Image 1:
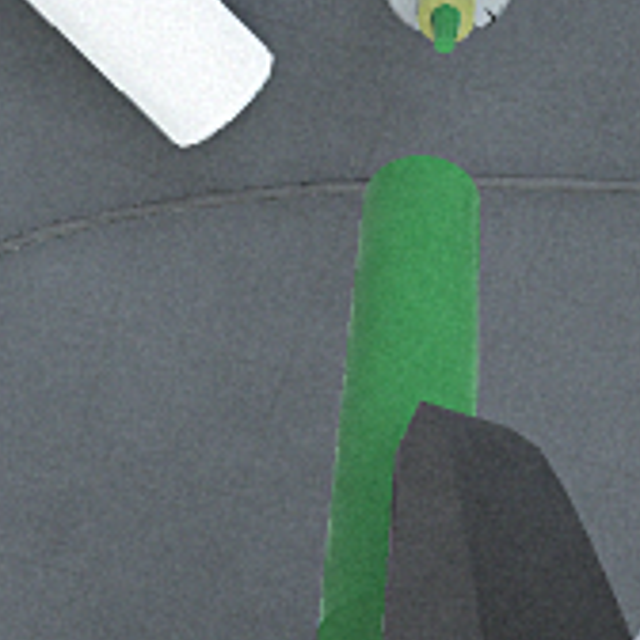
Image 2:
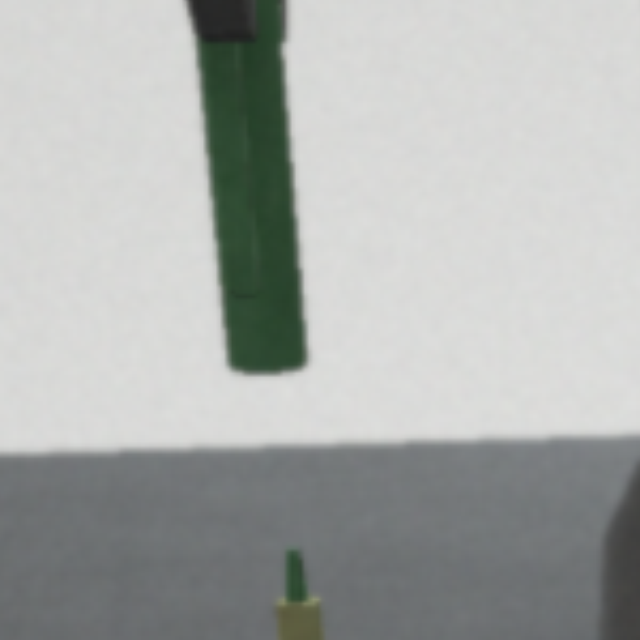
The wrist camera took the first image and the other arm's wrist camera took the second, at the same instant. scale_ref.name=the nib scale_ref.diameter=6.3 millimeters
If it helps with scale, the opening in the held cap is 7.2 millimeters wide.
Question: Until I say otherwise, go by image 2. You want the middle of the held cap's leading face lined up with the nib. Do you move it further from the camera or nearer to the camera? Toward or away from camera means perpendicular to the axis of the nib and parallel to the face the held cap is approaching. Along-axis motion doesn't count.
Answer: further

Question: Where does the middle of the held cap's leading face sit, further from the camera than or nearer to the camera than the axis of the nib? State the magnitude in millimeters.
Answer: nearer, 4.6 mm

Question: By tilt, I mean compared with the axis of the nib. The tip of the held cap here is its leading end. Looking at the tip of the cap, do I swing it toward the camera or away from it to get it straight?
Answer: Toward

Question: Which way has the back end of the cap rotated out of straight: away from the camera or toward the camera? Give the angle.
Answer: Toward the camera, 5°
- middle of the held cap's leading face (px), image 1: (421, 200)
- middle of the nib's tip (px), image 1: (444, 44)
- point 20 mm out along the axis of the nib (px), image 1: (439, 137)
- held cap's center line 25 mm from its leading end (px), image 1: (409, 398)
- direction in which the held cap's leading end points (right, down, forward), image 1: [0.01, -0.79, 0.62]
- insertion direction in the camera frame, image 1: [0.00, -0.73, 0.69]
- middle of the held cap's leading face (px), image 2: (268, 367)
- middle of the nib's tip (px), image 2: (292, 549)
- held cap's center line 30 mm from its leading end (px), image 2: (244, 104)
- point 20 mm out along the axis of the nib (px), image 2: (276, 390)
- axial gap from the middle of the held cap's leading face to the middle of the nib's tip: 23.3 mm
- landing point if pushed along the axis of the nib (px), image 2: (287, 556)
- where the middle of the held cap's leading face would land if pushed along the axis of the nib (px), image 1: (429, 85)
